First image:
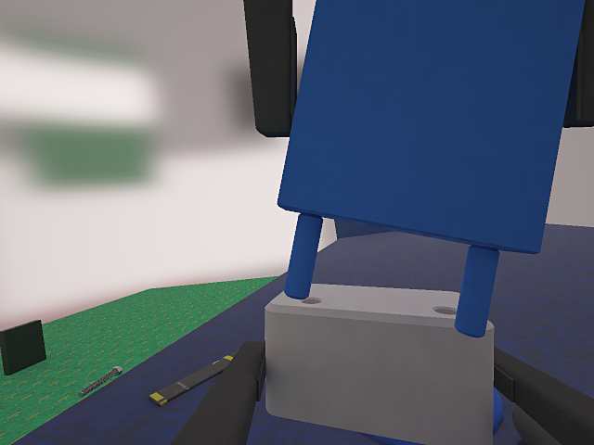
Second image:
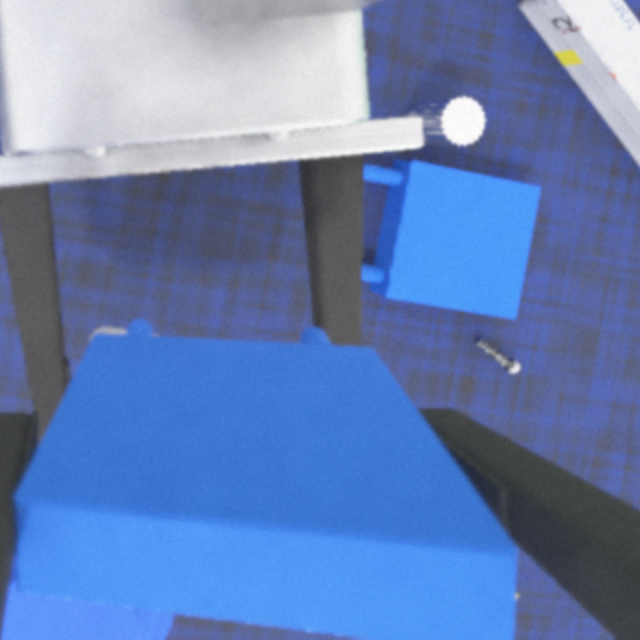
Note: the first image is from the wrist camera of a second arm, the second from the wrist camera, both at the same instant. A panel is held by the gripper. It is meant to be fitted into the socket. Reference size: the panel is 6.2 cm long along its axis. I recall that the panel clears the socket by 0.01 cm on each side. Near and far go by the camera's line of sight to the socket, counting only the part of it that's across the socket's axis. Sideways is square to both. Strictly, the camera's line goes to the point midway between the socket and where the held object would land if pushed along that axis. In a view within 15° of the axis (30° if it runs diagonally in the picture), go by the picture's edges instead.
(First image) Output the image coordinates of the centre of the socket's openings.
(374, 305)

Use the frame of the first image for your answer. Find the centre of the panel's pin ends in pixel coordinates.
(379, 314)

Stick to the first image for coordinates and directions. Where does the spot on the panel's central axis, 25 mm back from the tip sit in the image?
(404, 180)

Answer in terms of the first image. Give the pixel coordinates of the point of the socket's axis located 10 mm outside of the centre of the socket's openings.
(374, 263)

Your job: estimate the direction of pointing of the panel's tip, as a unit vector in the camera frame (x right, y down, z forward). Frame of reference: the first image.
[-0.19, 0.98, -0.02]

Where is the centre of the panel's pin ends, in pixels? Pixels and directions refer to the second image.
(224, 334)

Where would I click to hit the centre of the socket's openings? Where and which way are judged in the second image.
(211, 417)

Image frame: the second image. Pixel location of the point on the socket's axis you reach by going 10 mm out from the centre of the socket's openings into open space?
(223, 441)

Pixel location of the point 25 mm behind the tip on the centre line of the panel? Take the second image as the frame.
(230, 392)

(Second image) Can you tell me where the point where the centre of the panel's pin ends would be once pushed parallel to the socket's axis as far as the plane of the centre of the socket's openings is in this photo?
(220, 329)

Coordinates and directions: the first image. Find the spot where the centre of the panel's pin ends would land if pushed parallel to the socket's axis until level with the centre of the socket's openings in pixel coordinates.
(379, 333)

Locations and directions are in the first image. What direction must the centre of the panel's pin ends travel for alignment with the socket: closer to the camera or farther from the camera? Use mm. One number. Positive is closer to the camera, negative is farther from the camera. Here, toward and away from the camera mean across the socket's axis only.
-17.1

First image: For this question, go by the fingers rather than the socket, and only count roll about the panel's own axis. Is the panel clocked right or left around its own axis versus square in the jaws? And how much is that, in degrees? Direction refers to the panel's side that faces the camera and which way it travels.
0°

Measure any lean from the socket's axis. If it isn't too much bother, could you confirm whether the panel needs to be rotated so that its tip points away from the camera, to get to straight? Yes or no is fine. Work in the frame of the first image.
Yes

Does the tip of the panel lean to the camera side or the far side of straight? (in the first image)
It leans to the camera side, by 5°.

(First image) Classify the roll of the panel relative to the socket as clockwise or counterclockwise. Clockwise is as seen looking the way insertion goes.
counterclockwise

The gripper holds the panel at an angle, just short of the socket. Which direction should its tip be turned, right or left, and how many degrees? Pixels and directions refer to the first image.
Right, 10 degrees

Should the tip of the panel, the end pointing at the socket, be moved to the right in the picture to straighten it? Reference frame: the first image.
Yes
